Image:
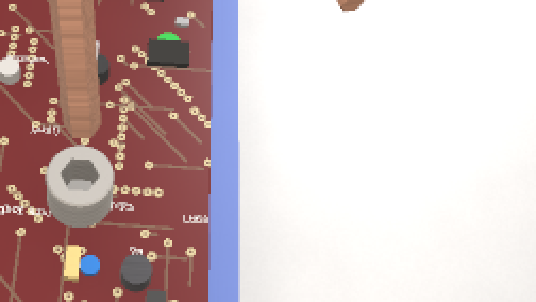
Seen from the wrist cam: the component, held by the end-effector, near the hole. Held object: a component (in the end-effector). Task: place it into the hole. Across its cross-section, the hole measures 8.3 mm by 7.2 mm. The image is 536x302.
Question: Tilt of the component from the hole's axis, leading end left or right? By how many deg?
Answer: Right, 3°
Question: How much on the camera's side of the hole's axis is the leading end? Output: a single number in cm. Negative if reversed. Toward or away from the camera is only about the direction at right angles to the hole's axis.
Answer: -0.50
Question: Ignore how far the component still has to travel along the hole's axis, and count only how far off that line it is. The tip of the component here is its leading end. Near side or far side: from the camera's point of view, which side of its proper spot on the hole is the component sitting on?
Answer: Far side
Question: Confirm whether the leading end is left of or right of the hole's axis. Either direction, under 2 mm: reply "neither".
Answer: neither
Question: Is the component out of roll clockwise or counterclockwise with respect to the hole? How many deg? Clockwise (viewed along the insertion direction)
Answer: Counterclockwise, 3°
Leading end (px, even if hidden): (82, 125)
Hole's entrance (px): (79, 174)
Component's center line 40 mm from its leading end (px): (71, 5)
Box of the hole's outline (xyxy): [60, 158, 98, 191]
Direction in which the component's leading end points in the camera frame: [0.01, 0.63, 0.78]
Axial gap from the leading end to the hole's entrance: 1.14 cm
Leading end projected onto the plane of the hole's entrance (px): (82, 153)
